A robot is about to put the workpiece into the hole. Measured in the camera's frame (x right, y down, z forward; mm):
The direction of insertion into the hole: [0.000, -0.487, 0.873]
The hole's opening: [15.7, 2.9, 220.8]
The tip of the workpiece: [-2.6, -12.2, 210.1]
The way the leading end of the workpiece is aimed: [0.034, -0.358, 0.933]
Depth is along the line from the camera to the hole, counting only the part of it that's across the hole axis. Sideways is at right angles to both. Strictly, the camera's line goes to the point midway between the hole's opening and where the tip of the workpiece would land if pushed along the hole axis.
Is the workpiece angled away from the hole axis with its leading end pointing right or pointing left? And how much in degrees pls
1.4 degrees right

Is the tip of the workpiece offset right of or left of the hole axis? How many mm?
17.0 mm left

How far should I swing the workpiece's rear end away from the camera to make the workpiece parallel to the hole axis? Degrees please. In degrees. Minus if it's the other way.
8.3

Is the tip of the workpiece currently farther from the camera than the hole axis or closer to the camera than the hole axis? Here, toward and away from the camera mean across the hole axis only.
closer
